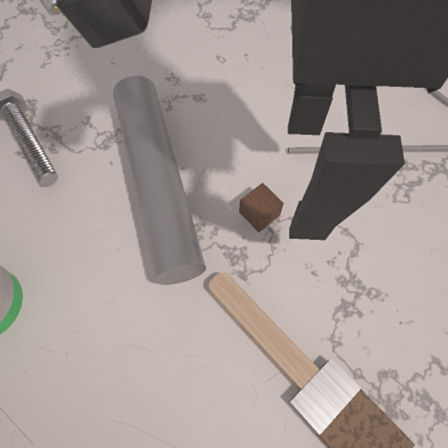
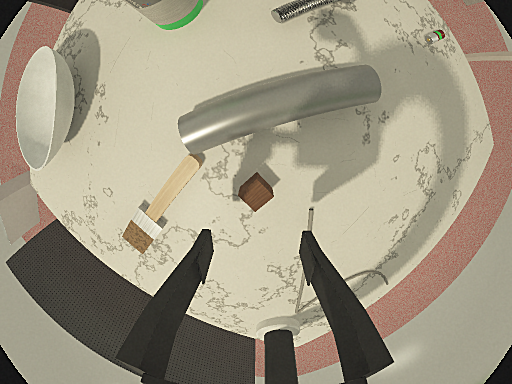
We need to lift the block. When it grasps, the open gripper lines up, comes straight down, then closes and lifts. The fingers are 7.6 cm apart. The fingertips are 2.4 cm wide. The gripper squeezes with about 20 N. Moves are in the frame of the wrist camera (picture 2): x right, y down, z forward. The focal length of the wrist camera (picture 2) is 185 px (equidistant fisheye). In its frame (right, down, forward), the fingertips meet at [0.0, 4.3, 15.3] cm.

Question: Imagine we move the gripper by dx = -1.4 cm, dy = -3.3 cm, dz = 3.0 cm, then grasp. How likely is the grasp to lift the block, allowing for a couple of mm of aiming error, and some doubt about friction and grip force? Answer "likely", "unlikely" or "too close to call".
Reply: likely

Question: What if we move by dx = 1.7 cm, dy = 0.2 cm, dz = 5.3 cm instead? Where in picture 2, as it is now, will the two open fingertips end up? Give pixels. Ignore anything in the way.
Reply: [237, 231] and [303, 231]

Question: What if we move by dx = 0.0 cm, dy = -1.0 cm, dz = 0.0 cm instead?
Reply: [212, 229] and [300, 230]

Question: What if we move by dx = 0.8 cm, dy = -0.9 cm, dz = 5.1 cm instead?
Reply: [229, 221] and [296, 221]

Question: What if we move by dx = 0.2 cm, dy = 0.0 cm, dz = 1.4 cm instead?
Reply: [217, 236] and [298, 237]

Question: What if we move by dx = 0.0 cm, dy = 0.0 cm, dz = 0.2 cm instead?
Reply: [213, 240] and [299, 241]

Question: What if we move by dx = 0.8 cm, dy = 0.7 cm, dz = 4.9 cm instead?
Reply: [229, 235] and [296, 236]

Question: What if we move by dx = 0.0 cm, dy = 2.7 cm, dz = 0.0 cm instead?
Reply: [214, 269] and [298, 270]

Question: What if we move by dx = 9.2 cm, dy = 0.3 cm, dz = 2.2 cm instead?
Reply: [310, 237] and [373, 233]
